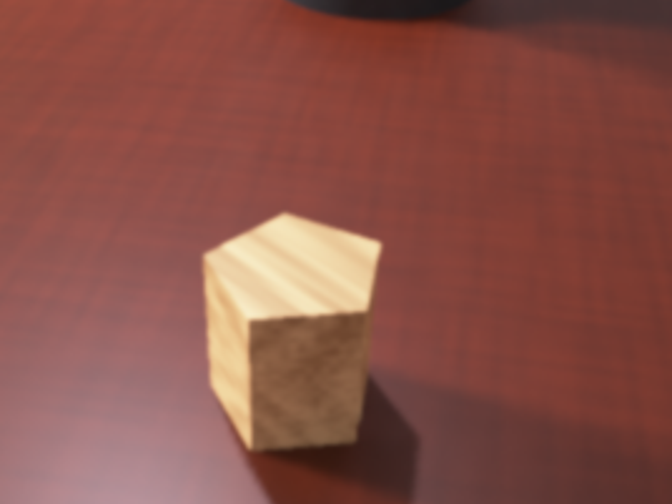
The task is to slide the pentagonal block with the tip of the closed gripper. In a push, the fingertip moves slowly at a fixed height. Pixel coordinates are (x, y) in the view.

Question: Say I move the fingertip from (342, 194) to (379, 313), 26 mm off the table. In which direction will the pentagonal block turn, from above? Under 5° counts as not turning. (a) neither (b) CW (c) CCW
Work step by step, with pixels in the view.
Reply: In the view, it goes mostly down.
The center of mass is at (295, 335). Projected to the push's height, it's at (295, 304).
The push's line passes right of the center of mass.
Pushing down, right of the center of mass, turns it clockwise.
Answer: b
